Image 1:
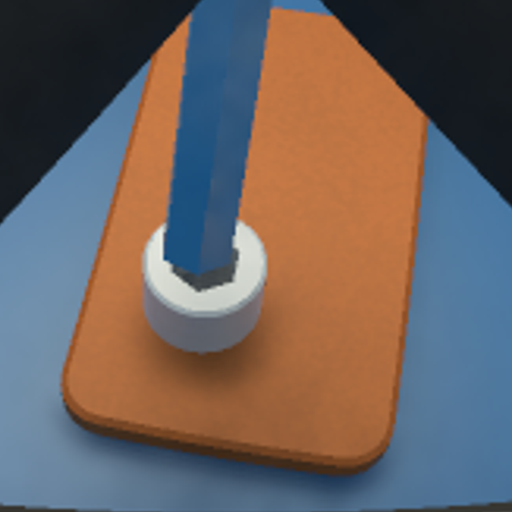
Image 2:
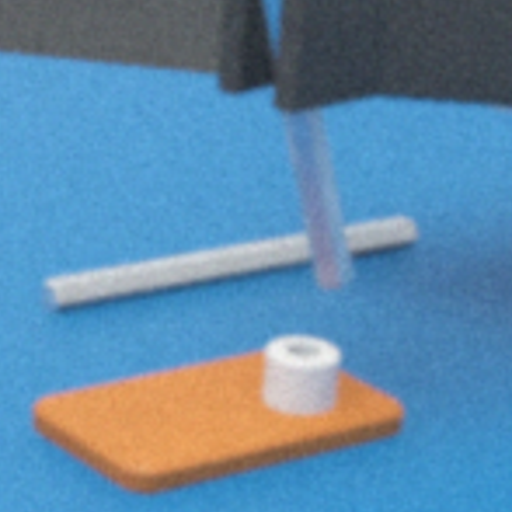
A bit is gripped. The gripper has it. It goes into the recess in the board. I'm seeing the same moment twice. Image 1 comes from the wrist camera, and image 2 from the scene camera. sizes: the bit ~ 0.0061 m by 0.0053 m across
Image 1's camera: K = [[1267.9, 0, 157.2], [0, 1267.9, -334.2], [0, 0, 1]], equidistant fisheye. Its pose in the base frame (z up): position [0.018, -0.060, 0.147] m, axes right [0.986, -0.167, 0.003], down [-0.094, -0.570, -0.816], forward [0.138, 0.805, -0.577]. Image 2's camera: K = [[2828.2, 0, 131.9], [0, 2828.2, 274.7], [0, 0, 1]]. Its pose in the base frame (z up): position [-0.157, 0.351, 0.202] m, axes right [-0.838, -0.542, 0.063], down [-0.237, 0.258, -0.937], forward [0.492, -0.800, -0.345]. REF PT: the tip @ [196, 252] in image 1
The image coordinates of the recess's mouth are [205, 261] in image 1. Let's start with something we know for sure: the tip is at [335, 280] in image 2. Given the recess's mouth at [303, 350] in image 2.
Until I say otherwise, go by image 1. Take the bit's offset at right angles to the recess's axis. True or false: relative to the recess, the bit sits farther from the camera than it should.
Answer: False
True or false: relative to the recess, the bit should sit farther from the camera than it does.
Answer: True
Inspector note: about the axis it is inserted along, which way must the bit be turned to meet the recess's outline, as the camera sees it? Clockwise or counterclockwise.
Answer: clockwise
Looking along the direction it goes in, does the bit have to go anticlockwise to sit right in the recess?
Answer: No
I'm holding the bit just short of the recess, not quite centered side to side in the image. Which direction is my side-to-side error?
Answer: Leftward.
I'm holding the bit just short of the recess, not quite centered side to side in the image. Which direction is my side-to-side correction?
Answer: Rightward.
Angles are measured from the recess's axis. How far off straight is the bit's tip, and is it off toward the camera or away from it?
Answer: 18°, toward the camera
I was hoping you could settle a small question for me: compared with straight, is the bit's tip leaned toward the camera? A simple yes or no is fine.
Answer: Yes
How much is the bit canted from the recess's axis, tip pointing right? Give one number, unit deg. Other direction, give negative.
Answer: -3
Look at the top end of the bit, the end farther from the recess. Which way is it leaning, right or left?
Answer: Right
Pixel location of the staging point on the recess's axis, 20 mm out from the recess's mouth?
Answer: [213, 141]
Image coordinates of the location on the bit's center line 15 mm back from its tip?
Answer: [216, 109]
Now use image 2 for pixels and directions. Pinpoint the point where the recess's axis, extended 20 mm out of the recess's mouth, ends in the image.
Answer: [314, 227]
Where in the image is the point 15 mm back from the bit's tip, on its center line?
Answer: [318, 196]
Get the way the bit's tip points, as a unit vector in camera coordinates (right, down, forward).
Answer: [0.20, 0.85, 0.49]
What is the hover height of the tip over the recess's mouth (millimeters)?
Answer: 10.7
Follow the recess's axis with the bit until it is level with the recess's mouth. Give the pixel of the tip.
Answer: [328, 345]
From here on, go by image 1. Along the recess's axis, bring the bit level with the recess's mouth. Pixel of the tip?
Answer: [192, 308]
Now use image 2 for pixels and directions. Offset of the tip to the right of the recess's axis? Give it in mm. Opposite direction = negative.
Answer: +3.8
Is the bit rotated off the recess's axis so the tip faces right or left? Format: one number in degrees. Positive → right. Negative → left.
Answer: +14
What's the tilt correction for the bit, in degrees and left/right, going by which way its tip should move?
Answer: 14° left
